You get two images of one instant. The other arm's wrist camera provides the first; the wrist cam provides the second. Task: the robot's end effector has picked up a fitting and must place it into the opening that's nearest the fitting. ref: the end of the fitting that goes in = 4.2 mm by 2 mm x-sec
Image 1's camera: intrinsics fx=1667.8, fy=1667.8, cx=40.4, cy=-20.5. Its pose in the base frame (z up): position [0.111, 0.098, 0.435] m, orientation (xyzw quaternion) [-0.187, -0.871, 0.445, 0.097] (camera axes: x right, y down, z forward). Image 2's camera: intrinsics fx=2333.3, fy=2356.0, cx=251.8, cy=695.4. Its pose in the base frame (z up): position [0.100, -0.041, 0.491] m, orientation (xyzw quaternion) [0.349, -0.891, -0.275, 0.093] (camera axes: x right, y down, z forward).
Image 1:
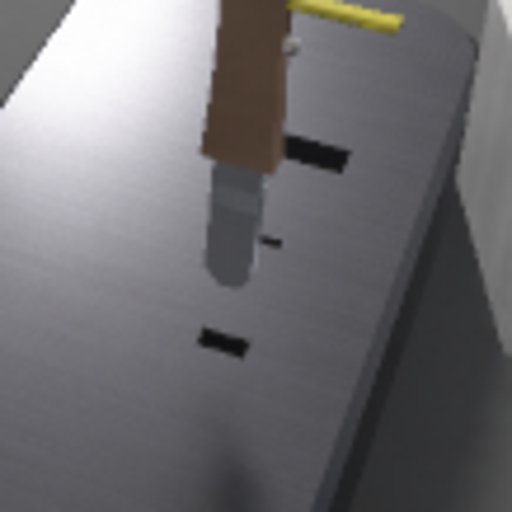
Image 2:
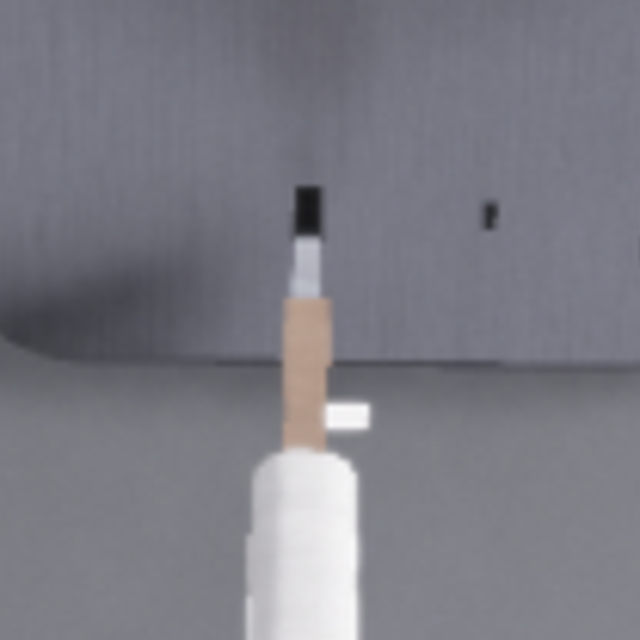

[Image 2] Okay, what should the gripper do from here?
It's lined up and straight, so guide it straight in.
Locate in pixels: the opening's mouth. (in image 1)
(223, 342)
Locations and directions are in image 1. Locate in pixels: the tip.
(229, 283)
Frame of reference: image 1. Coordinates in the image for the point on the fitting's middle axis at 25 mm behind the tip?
(250, 61)
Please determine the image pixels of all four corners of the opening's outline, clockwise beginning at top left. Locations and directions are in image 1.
(203, 326), (251, 341), (243, 359), (195, 343)
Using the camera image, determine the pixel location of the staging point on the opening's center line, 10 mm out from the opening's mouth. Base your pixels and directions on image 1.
(230, 264)
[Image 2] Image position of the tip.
(307, 253)
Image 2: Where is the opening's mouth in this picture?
(308, 214)
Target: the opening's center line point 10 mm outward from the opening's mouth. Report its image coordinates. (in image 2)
(307, 266)
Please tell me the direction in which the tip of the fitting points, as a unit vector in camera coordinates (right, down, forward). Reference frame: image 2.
[0.03, -0.56, 0.83]
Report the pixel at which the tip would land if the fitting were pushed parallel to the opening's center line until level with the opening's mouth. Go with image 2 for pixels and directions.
(308, 214)
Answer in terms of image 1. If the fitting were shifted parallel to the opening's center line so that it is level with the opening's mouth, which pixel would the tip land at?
(223, 342)
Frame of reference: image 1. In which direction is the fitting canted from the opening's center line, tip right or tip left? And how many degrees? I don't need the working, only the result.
0°
